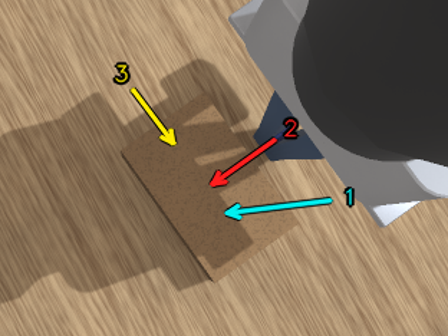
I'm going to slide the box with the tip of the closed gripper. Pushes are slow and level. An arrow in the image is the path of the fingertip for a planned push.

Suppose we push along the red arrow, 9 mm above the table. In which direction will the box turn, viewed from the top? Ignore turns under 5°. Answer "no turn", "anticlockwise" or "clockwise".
no turn
